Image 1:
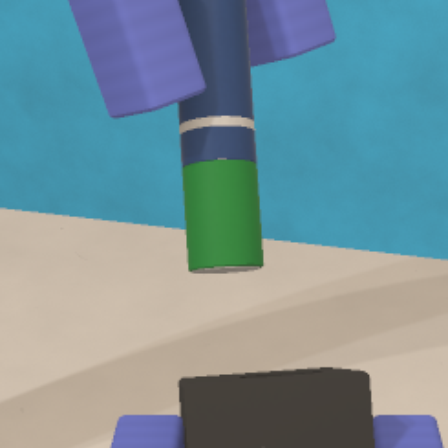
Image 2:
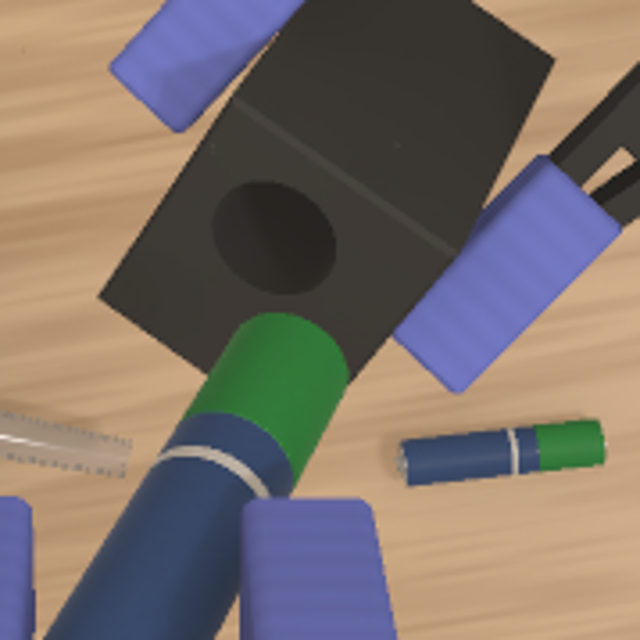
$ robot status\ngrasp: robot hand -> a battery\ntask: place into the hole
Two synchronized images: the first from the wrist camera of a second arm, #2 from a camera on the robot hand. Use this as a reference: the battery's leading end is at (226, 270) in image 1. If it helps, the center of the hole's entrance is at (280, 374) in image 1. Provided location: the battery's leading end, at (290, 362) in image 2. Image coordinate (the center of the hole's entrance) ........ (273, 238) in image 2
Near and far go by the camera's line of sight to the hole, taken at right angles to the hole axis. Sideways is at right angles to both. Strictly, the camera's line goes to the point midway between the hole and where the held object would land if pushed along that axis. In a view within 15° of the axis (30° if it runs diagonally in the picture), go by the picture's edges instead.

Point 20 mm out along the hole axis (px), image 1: (270, 232)
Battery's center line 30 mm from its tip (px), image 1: (212, 57)
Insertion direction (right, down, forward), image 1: [0.07, 1.00, -0.06]
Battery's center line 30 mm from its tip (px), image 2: (156, 593)
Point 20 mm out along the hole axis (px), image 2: (194, 361)
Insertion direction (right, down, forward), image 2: [0.41, -0.51, 0.76]
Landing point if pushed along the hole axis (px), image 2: (342, 271)
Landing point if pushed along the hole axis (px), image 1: (233, 378)
